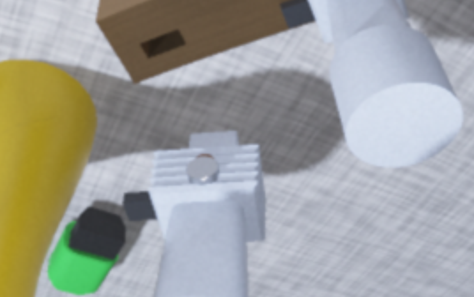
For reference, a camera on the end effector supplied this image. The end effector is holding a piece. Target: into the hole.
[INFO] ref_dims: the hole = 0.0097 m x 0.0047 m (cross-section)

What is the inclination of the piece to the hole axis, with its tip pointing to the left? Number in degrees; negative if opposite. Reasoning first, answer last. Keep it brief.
Tip at [214, 139]
30 mm back along its center line: [205, 259]
If it were straight, that would be at [221, 256]
The difference has a component of 15.8 px to the left
At about 5.88 px/mm, that's 15.8 / 5.88 = 2.7 mm
Its back end leans asin(2.7 / 30) = 5° that way, so its tip points to the right
Answer: -5
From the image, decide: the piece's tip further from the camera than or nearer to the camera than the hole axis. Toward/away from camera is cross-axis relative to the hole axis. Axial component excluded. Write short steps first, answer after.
Tip at [214, 139], hole at [163, 43]
Gap along the axis ≈ 29.9 mm
Pushed straight in, it lands at [210, 55]
Its miss has a component of 12.0 px further from the camera
Scale that way ≈ 3.58 px/mm
Offset = 12.0 / 3.58 = 3.4 mm
Answer: further
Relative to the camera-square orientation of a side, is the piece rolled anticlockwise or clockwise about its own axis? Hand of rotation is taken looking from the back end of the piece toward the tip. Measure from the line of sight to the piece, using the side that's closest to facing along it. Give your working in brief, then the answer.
Across its tip, its midline runs from [193, 140] to [236, 138]
Square to the camera, that would run from [193, 137] to [236, 141]
So it's rolled about 12° anticlockwise
Answer: anticlockwise
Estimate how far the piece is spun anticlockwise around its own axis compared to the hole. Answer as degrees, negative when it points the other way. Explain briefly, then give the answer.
Across its tip, its midline runs from [193, 140] to [236, 138]
Matched to the hole, that would run from [194, 144] to [235, 134]
So it's rolled about 14° clockwise
Answer: -14
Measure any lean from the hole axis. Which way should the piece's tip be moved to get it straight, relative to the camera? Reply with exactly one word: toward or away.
away
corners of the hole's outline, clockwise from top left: [139, 43], [178, 28], [186, 44], [148, 58]
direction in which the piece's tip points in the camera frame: [0.08, -0.83, 0.56]
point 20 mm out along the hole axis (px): [161, 96]
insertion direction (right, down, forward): [-0.01, -0.81, 0.59]
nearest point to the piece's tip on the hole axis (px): [160, 127]
